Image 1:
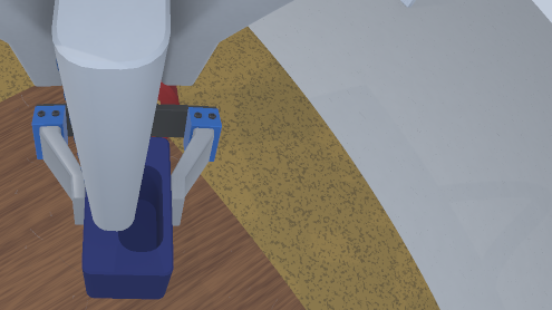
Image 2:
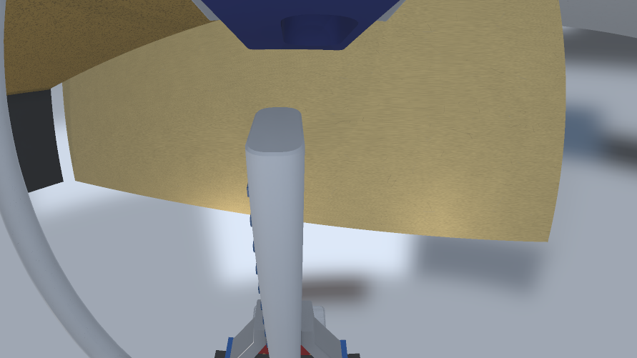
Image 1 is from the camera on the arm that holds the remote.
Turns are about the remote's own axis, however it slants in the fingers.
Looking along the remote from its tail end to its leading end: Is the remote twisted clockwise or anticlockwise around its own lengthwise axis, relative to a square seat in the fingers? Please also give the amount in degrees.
Clockwise, 2°
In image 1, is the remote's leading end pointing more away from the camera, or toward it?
Away
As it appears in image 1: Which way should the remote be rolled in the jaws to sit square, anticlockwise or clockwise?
Anticlockwise
